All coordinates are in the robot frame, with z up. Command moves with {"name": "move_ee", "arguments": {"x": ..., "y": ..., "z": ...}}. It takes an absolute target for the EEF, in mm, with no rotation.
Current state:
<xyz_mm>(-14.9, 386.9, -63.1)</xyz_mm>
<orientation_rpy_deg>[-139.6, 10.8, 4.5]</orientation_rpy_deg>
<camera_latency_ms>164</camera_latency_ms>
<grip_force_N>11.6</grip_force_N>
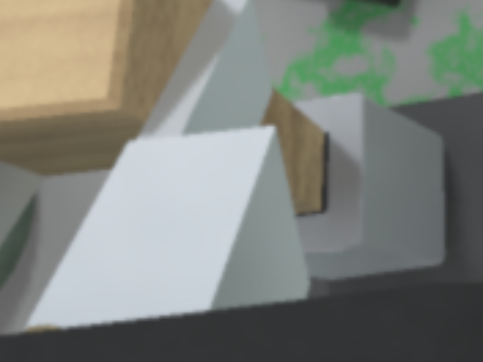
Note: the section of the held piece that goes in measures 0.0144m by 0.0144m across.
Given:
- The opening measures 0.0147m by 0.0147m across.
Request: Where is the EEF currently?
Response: (-14.9, 386.9, -63.1)
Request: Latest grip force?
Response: 11.6 N
